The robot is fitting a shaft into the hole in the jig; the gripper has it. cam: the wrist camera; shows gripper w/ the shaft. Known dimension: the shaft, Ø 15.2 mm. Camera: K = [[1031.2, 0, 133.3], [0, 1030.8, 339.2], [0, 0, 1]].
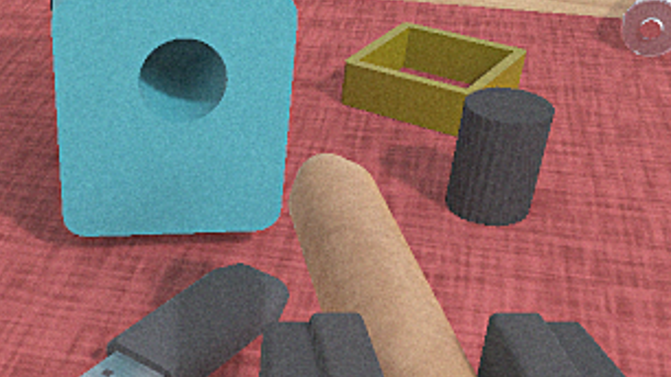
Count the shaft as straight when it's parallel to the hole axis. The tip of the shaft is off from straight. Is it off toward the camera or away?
away
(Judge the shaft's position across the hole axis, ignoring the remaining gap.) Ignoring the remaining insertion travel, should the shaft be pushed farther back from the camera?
No.
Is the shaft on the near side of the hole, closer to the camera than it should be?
No
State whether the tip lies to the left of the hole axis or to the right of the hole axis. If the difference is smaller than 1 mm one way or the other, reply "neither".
right
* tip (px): (323, 179)
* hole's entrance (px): (182, 81)
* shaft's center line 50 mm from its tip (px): (385, 325)
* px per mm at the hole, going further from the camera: 4.6
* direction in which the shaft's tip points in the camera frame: [-0.01, -0.53, 0.85]
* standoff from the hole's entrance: 35 mm
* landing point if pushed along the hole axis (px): (290, 97)
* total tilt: 6 deg
